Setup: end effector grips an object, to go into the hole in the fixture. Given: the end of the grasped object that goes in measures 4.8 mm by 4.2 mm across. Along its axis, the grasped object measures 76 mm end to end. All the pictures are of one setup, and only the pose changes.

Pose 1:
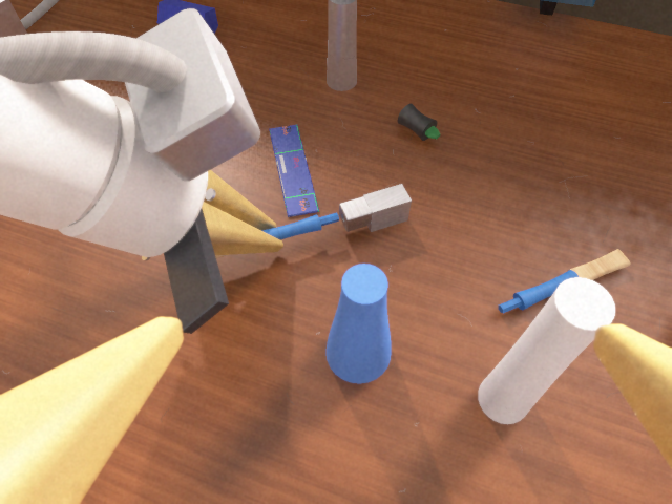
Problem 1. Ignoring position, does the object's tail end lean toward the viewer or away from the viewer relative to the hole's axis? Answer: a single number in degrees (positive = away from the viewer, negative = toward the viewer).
0
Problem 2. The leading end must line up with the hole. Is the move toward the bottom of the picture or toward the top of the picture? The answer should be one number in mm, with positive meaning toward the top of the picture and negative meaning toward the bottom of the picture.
-1.3

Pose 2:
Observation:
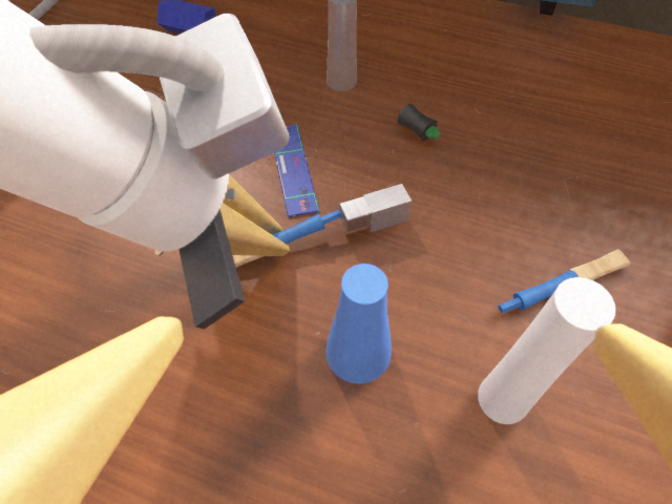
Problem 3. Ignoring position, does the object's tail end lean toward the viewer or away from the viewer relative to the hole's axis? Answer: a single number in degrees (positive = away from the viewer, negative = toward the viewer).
4
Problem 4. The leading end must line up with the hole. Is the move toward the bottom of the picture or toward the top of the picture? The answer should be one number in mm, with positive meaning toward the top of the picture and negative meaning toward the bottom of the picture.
-2.9

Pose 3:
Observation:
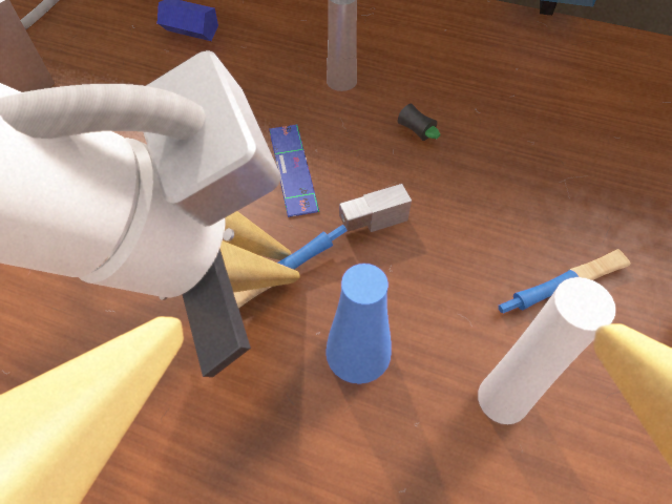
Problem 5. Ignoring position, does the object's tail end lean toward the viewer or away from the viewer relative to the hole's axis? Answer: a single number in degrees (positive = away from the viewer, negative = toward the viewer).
-2
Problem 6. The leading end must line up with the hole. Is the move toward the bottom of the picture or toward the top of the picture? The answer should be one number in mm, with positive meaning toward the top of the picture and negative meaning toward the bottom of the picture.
5.3

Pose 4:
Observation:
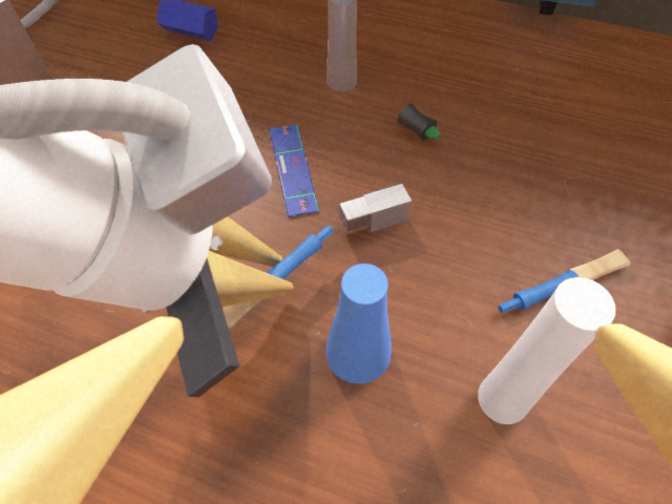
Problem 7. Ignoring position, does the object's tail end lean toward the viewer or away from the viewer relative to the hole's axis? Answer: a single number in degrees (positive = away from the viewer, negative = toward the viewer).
-17
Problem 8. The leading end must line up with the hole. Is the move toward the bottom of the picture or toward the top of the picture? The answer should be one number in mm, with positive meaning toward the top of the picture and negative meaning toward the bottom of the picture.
3.5

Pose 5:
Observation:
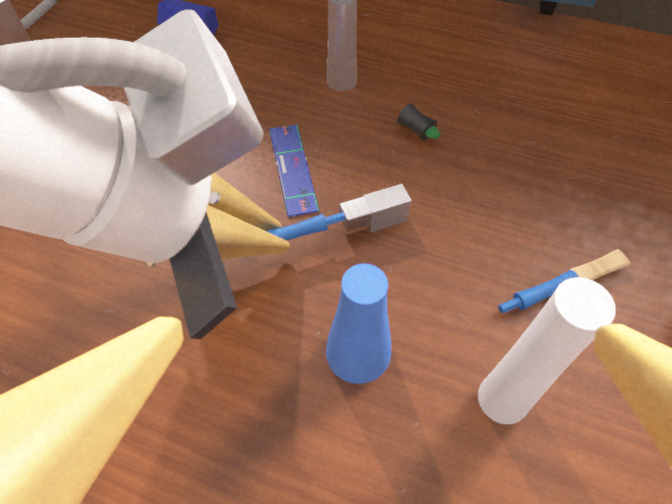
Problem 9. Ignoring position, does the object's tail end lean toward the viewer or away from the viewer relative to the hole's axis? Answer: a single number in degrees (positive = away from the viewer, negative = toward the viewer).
0
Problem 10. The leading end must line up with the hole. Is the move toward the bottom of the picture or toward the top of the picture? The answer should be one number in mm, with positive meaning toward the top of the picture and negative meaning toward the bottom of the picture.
-0.8
